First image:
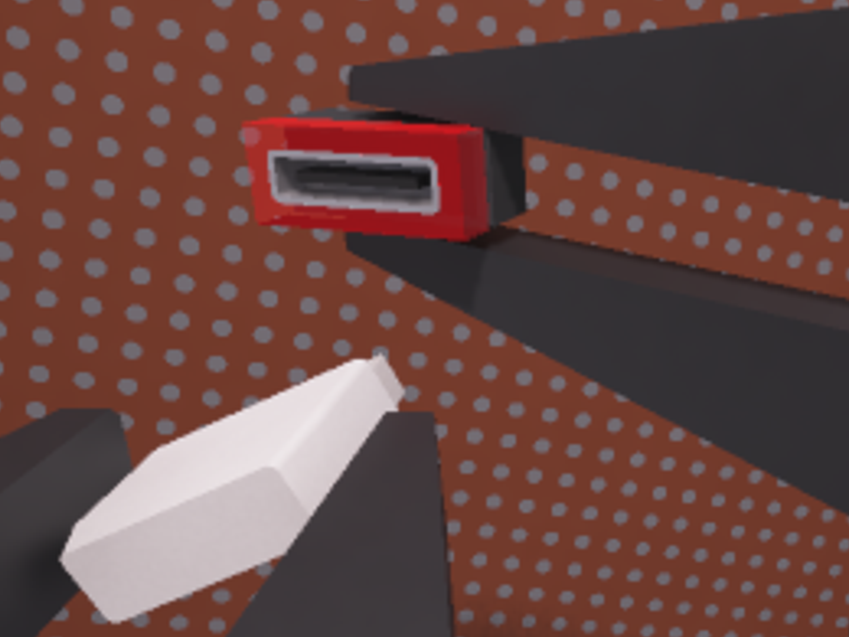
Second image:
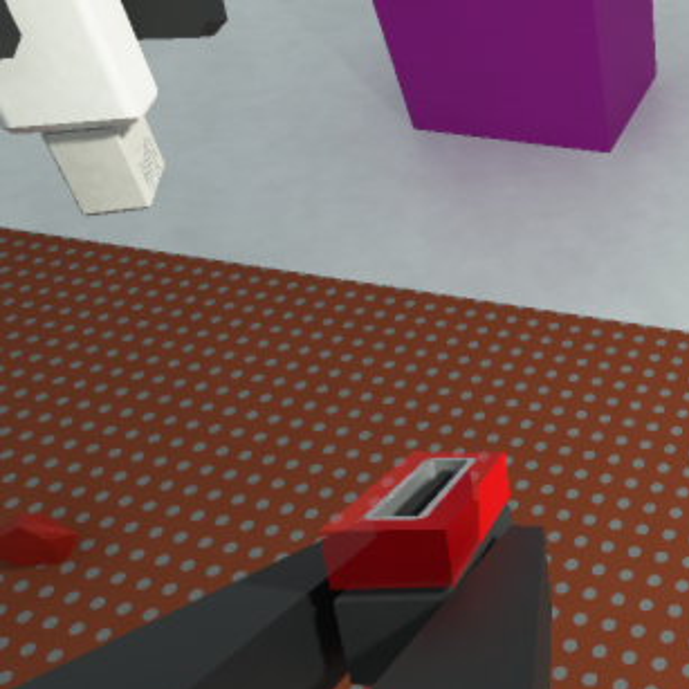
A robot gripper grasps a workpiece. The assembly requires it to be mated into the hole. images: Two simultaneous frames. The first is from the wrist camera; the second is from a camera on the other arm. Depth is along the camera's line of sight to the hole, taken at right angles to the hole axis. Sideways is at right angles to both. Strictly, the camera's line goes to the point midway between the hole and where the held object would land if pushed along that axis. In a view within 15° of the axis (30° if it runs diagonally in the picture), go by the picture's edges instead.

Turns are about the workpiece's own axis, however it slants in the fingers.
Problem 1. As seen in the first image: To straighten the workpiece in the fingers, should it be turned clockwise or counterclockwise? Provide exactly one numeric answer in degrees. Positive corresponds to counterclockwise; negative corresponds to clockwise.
-25
